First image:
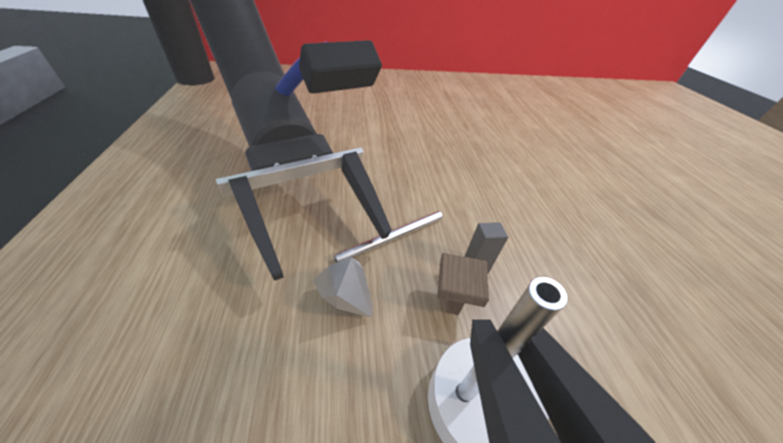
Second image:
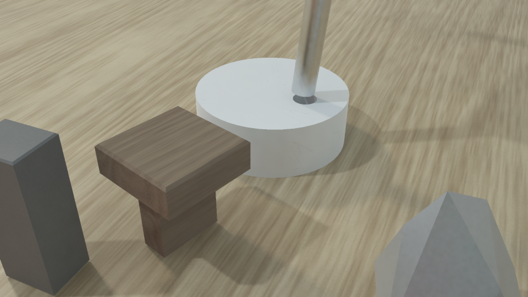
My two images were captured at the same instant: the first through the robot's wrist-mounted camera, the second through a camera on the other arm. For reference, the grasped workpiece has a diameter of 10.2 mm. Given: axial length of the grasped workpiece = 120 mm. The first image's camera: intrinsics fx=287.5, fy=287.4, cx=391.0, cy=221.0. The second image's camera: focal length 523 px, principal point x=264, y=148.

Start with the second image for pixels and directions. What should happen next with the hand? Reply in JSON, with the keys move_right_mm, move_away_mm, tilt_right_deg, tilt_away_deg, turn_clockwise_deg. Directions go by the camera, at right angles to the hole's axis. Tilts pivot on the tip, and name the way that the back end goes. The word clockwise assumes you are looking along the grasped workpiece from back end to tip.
{"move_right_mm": 0.9, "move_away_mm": -0.4, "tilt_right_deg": -6, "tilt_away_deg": -1, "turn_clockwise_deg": 0}
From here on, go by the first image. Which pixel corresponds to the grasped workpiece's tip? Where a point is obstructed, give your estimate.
x=466, y=390
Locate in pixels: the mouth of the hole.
x=463, y=392
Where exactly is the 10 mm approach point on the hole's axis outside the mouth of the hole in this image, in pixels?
x=468, y=387
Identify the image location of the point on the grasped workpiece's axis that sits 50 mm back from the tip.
x=487, y=366
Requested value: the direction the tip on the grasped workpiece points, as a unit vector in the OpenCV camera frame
[0.01, 0.67, 0.74]
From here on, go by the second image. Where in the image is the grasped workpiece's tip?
x=303, y=91
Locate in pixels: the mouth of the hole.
x=304, y=98
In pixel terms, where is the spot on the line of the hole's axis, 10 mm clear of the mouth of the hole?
x=306, y=77
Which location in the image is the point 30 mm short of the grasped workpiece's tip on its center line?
x=314, y=23
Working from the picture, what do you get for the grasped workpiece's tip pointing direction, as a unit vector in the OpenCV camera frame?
[-0.11, 0.83, 0.55]
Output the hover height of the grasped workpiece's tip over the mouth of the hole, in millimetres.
3.3 mm
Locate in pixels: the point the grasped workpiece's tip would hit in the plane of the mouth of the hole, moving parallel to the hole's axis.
x=302, y=98
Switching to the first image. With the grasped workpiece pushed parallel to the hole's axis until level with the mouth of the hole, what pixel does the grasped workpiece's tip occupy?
x=465, y=392
